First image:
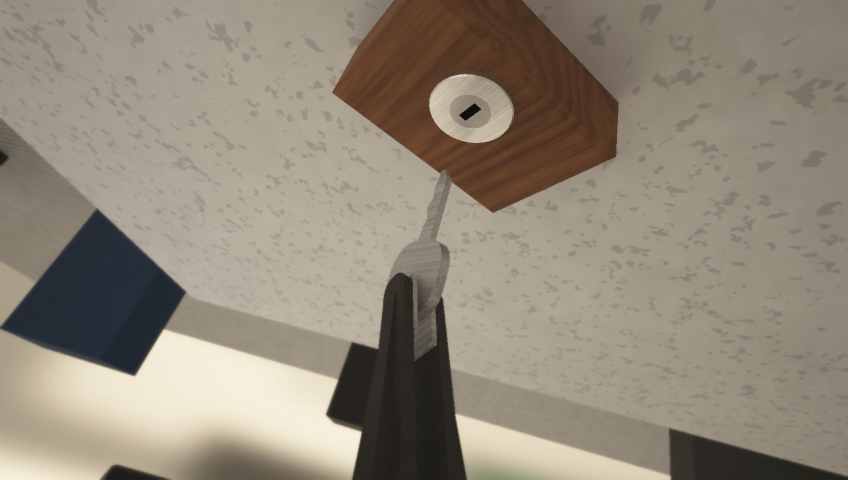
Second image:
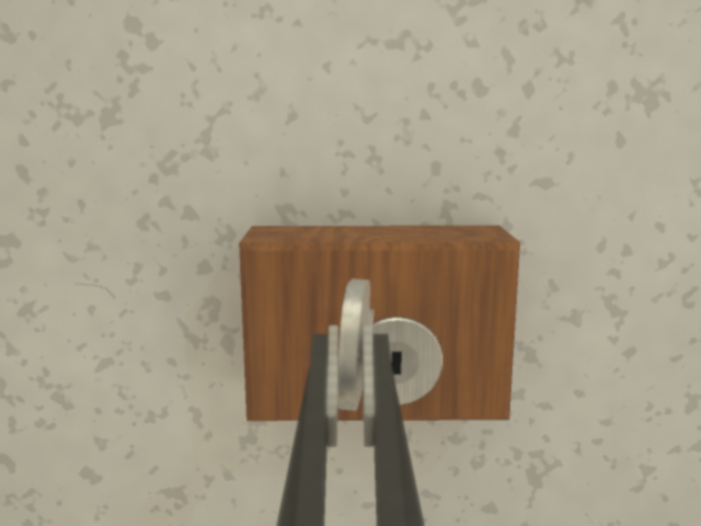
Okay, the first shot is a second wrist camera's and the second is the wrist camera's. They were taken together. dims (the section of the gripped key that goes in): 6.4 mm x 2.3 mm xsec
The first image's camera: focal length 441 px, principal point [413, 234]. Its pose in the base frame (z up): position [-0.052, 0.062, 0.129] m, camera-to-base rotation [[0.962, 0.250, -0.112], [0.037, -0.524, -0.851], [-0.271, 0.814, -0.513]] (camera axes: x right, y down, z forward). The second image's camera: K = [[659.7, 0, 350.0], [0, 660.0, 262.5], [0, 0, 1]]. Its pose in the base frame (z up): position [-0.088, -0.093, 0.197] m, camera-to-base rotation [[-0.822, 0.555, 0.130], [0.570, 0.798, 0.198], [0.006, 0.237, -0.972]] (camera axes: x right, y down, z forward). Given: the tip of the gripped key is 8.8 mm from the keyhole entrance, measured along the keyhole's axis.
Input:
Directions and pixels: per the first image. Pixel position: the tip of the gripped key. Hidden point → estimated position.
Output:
[445, 172]

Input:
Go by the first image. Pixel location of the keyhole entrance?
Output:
[470, 112]

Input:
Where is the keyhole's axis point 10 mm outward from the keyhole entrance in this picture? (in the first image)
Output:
[462, 135]

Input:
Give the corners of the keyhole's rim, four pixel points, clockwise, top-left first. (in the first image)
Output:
[458, 115], [474, 103], [481, 109], [465, 120]

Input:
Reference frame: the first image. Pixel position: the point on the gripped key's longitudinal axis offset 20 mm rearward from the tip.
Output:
[429, 228]

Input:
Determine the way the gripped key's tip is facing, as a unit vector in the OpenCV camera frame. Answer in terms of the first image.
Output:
[0.27, -0.90, 0.34]

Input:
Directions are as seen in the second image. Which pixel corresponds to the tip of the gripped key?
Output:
[369, 313]

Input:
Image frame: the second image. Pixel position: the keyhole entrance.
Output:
[396, 362]

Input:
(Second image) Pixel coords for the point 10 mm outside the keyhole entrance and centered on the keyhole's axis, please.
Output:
[399, 377]

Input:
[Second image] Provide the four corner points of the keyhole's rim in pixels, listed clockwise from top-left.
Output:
[391, 350], [401, 350], [401, 374], [391, 374]

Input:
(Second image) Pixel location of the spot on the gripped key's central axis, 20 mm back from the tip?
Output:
[362, 327]

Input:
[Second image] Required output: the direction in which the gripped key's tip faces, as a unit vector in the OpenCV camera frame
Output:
[0.11, -0.08, 0.99]

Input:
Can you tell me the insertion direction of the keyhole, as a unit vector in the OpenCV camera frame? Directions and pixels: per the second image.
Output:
[-0.01, -0.24, 0.97]

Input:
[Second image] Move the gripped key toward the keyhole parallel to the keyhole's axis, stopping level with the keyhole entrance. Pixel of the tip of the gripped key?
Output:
[368, 302]

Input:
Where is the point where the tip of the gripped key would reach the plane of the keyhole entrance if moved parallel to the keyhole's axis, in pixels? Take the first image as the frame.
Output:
[451, 152]

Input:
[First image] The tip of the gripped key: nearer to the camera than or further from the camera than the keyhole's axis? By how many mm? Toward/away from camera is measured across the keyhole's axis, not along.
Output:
19 mm further

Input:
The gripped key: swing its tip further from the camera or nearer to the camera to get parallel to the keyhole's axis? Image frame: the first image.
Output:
further

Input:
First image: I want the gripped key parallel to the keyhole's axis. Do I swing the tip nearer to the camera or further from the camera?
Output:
further

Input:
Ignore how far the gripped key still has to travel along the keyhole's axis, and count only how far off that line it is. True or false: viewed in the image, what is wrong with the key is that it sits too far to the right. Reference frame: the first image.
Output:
False

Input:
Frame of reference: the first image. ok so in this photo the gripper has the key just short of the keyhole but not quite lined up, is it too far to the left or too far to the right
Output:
too far to the left

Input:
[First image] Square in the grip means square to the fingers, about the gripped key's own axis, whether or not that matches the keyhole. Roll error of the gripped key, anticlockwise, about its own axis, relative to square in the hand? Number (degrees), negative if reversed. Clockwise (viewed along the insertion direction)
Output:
-4
